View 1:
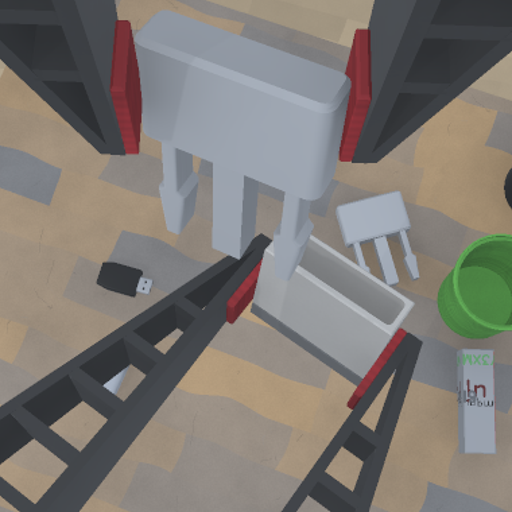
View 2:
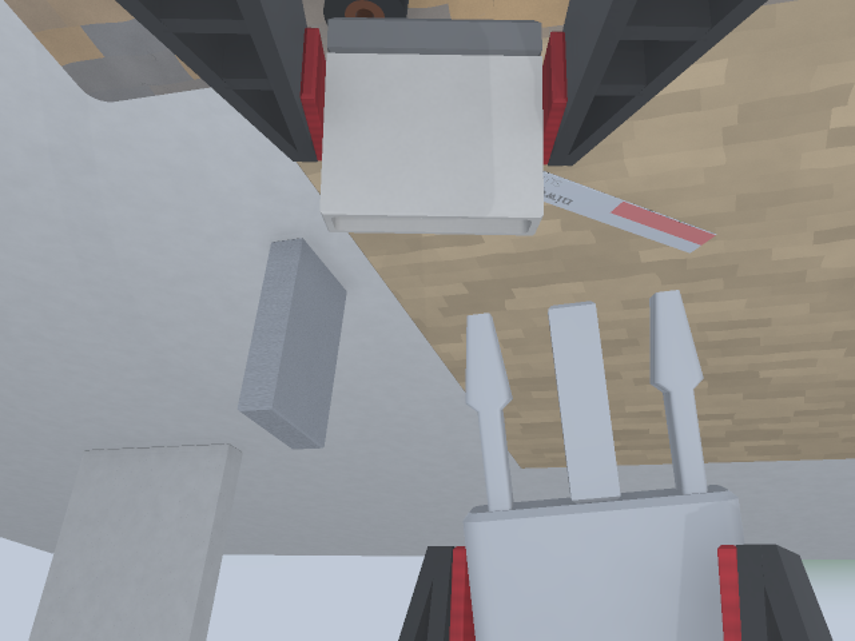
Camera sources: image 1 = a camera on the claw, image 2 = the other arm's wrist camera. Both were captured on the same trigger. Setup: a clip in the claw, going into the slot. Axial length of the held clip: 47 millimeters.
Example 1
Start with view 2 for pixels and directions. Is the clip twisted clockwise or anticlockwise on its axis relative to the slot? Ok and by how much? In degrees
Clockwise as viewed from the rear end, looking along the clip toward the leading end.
Anticlockwise, 8.7 degrees

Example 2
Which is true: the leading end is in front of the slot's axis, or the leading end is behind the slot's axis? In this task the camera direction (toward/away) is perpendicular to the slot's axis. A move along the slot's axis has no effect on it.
In front

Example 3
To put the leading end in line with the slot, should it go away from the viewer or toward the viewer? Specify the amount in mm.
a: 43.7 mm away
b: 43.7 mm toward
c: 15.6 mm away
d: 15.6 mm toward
c

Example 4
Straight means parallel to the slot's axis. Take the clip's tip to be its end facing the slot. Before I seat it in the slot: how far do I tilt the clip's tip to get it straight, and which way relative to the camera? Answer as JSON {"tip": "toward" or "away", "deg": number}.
{"tip": "away", "deg": 4.5}

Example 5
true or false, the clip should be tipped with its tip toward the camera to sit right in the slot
false

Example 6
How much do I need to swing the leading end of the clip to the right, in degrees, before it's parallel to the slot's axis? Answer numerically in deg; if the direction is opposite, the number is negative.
6.6

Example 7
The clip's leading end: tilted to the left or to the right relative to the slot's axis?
Left

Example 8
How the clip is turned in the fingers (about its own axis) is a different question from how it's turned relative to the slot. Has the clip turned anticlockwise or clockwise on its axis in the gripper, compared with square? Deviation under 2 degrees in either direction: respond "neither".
Clockwise

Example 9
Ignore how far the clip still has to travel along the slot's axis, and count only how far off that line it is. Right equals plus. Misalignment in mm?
20.4 mm

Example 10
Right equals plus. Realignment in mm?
-20.4 mm

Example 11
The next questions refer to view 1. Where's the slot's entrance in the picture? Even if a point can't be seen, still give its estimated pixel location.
(339, 275)

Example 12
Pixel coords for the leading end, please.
(233, 243)

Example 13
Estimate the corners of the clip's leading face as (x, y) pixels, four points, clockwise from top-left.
(182, 207), (302, 257), (288, 282), (165, 229)

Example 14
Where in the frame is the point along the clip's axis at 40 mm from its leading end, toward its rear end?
(240, 91)

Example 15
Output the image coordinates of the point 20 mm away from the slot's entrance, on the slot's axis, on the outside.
(359, 229)

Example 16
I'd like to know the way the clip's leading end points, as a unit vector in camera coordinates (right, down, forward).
[-0.04, 0.55, 0.83]

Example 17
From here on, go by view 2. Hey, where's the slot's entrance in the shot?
(431, 225)

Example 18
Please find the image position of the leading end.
(570, 305)

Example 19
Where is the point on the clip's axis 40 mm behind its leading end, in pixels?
(608, 608)

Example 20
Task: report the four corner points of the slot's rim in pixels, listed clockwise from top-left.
(330, 216), (533, 219), (527, 233), (335, 230)

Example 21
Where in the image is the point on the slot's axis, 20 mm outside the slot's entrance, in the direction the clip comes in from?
(429, 348)

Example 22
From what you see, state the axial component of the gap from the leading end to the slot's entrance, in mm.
16.4 mm

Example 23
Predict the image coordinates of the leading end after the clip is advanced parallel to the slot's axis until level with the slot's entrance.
(568, 190)

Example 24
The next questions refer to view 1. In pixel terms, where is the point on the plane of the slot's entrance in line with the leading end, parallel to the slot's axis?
(227, 281)

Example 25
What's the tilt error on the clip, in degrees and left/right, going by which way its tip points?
5.2° right

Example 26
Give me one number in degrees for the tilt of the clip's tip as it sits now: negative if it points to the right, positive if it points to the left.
-5.2°
